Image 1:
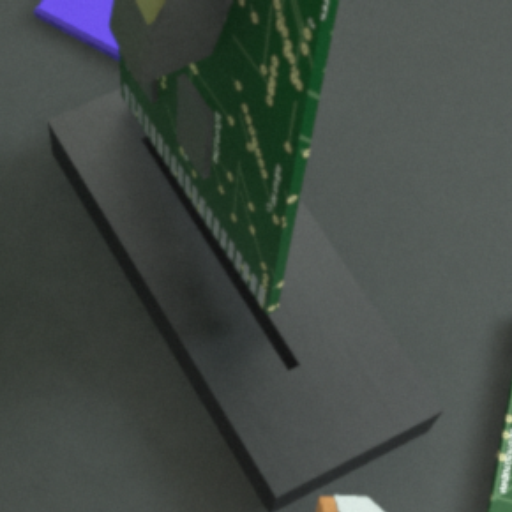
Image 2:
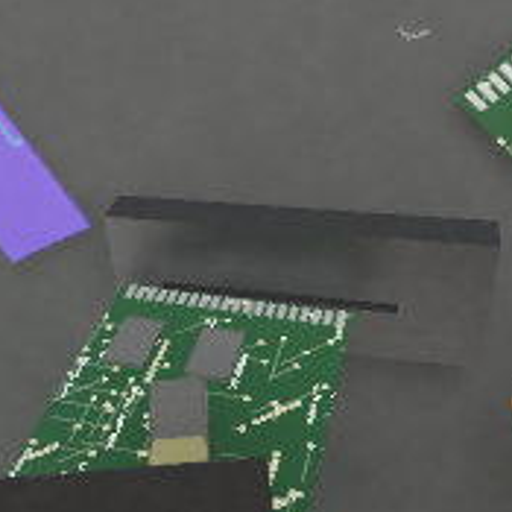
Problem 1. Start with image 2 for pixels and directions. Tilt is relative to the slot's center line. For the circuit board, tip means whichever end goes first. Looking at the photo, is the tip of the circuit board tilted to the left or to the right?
To the right.
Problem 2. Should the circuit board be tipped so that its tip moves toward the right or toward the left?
Its tip should move toward the left.
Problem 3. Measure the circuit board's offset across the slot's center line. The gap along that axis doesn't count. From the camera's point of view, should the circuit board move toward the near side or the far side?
Toward the near side.
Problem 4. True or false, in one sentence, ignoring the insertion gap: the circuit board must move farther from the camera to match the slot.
False, it must not move farther from the camera.
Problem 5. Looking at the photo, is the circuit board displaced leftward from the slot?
Yes
